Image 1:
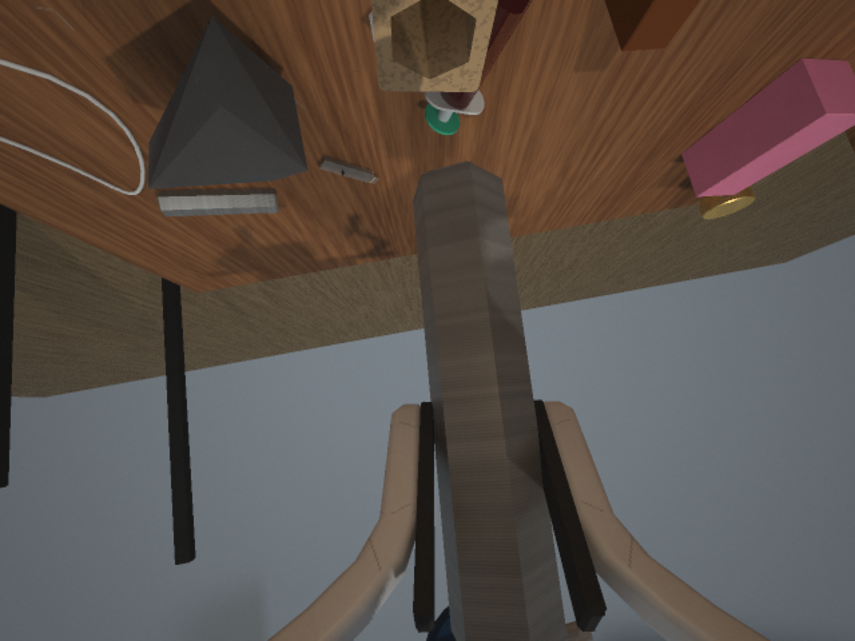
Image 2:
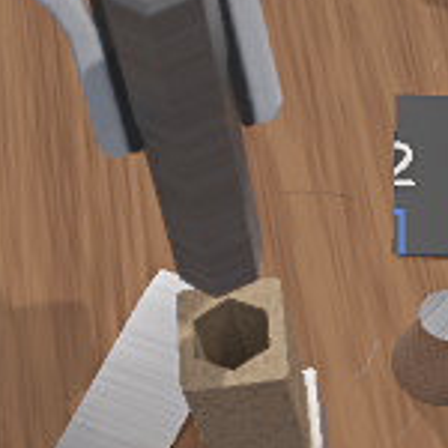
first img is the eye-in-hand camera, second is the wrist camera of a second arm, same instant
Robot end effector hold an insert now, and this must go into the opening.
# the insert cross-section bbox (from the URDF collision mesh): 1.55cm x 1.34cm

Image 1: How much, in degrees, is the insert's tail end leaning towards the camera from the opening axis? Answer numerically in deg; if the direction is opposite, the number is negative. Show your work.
Tip at [455, 185]
50 mm back along its center line: [491, 503]
If it were straight, that would be at [476, 504]
The difference has a component of 0.7 px further from the camera
At about 1.81 px/mm, that's 0.7 / 1.81 = 0.4 mm
Its tail end leans asin(0.4 / 50) = 0° that way
=> 0
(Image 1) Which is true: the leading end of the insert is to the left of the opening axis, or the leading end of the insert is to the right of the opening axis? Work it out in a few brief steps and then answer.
Tip at [455, 185], opening at [432, 40]
Gap along the axis ≈ 25.9 mm
Pushed straight in, it lands at [446, 56]
Its miss has a component of 13.5 px to the right
Scale that way ≈ 5.65 px/mm
Offset = 13.5 / 5.65 = 2.4 mm
=> Right
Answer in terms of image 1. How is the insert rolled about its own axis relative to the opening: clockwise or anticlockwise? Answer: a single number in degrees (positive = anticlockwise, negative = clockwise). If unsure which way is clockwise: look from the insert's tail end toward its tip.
-9
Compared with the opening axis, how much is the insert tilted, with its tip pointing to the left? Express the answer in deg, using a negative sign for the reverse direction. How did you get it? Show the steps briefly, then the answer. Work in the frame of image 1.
Tip at [455, 185]
50 mm back along its center line: [491, 503]
If it were straight, that would be at [476, 504]
The difference has a component of 15.7 px to the right
At about 7.1 px/mm, that's 15.7 / 7.1 = 2.2 mm
Its tail end leans asin(2.2 / 50) = 3° that way, so its tip points to the left
=> 3
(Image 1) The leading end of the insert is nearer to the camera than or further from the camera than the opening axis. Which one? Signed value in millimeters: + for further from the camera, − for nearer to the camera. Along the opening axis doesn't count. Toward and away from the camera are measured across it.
3.3
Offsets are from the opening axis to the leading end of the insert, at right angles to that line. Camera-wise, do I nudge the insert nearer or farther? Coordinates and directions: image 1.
nearer
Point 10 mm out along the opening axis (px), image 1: [435, 90]
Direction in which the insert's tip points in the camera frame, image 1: [-0.09, -0.98, 0.20]
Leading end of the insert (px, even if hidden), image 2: [222, 264]
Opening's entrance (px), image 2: [231, 333]
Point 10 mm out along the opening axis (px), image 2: [221, 303]
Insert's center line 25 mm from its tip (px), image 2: [200, 170]
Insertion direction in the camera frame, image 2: [0.14, 0.44, 0.89]
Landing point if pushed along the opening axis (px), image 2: [247, 345]
